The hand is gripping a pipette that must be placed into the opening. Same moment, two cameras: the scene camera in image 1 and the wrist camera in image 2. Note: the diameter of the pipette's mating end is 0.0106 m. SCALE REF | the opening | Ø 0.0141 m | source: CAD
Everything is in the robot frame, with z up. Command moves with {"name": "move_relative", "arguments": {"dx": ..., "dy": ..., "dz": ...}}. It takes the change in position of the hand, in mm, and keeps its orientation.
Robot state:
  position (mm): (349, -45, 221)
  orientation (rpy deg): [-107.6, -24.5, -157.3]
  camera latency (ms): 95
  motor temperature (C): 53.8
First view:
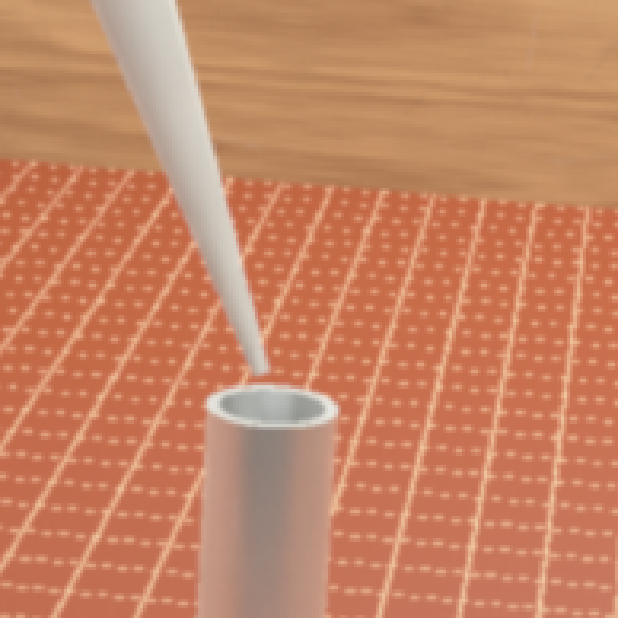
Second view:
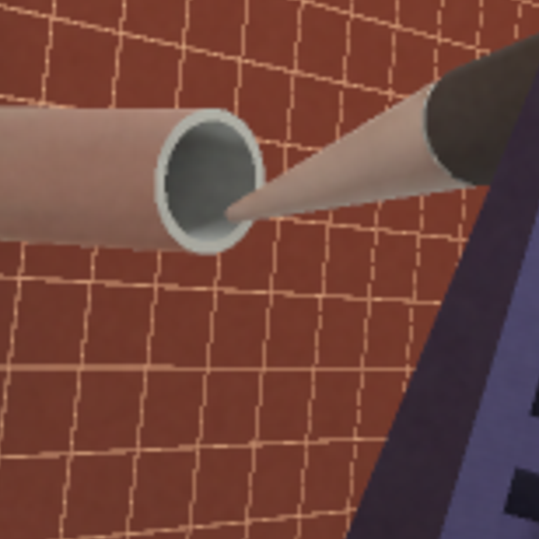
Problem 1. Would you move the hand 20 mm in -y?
{"name": "move_relative", "arguments": {"dx": 0, "dy": -20, "dz": 0}}
